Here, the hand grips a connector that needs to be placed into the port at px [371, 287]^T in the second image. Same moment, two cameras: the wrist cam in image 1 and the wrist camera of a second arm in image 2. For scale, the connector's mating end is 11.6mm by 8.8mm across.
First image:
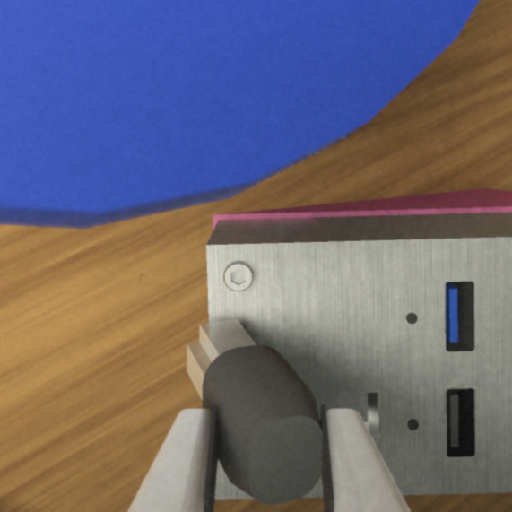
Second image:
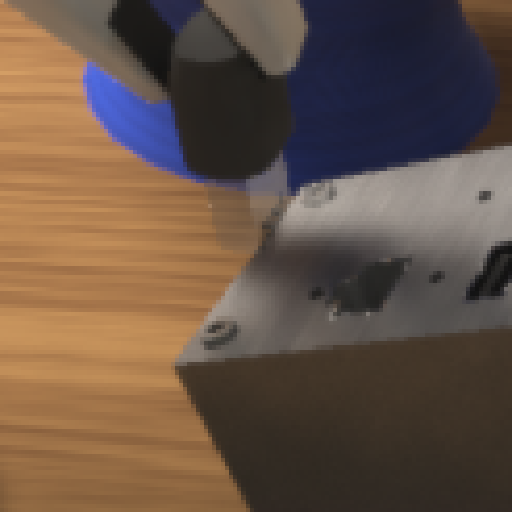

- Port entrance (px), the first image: [358, 425]
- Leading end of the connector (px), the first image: [217, 352]
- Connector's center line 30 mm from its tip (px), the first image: [278, 447]
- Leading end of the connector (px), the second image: [255, 227]
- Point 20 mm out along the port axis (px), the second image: [315, 155]
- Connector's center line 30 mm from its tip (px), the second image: [221, 53]
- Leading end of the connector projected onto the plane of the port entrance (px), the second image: [265, 248]
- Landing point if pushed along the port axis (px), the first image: [219, 345]

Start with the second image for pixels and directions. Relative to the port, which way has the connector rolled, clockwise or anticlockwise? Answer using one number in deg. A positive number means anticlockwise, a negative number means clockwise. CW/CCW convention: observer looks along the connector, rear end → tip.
-1.6

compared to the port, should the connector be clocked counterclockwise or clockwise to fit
counterclockwise

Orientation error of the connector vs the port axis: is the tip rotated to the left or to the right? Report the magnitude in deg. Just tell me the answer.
Left, 11.2 degrees

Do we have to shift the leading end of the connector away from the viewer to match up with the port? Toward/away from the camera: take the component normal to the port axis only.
No

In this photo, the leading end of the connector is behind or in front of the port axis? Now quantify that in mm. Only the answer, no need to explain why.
Behind, 26.6 mm

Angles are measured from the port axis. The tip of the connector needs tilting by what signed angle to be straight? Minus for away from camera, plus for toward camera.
+17.8°

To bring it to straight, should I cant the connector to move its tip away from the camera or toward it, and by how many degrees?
Tip toward the camera, 17.8°

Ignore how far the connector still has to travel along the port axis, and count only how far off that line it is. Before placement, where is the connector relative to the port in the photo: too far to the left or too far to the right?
It's too far to the left.

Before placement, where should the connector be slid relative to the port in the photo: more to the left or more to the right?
It should be slid more to the right.
